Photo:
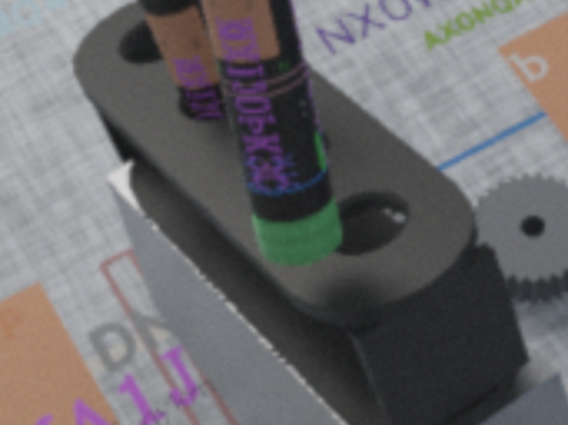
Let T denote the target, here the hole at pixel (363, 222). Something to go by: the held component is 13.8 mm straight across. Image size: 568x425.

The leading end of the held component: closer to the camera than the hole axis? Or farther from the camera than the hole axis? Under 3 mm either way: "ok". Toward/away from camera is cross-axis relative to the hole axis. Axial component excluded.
Closer
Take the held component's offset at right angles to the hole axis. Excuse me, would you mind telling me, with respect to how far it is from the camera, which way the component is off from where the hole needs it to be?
Too near the camera
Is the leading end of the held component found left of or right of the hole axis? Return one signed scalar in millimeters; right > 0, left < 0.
-11.2
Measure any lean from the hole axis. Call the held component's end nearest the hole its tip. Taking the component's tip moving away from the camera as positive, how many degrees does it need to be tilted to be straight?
7.3°
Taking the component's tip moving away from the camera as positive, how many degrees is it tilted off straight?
-7.3°
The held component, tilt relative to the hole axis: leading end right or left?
Left
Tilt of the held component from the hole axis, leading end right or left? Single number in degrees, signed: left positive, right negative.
+8.2
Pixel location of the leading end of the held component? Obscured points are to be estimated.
x=302, y=246
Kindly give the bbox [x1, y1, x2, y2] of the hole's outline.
[323, 193, 404, 251]
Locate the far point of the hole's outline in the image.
x=353, y=198
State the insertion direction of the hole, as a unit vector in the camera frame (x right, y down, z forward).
[0.25, 0.70, 0.67]
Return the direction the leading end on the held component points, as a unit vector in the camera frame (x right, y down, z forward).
[0.15, 0.82, 0.55]
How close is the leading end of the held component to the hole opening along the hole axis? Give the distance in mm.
8.7 mm
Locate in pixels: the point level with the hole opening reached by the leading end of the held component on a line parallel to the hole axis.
x=317, y=282
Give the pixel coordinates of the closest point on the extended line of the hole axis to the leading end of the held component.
x=349, y=185
